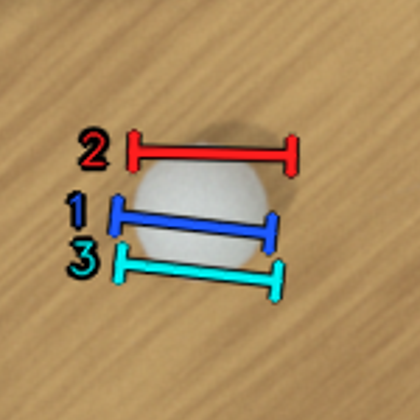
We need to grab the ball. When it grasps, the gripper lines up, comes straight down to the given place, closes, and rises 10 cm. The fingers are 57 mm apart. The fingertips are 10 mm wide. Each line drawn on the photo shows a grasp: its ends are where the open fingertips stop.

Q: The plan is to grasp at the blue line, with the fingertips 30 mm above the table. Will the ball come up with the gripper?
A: Yes
